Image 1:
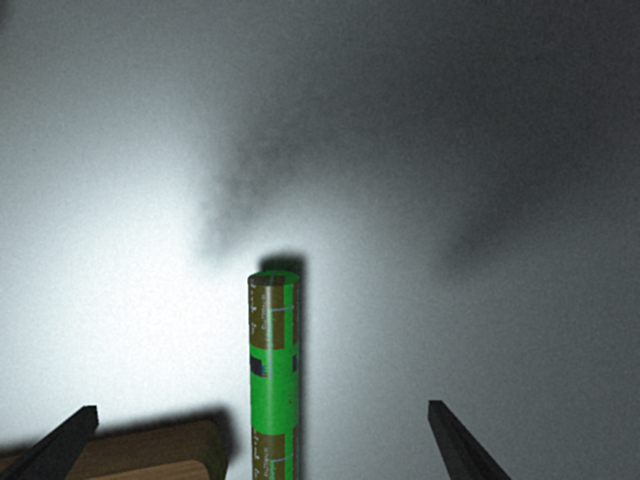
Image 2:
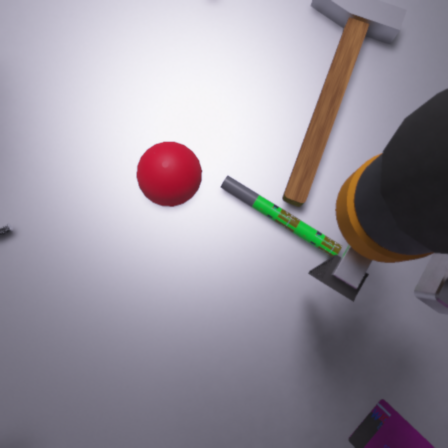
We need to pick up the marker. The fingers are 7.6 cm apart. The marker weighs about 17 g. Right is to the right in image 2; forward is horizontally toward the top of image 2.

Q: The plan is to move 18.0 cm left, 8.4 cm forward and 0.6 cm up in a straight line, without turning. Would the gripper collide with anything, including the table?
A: No.
